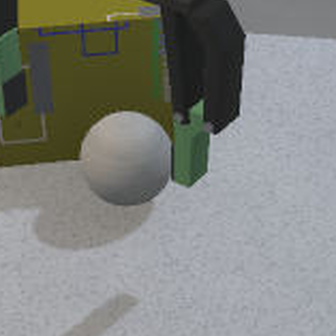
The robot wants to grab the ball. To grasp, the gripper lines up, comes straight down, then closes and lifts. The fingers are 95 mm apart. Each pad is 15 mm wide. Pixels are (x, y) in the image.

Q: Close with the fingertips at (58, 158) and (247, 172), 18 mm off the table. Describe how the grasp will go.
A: It's held firmly, and lifts cleanly.
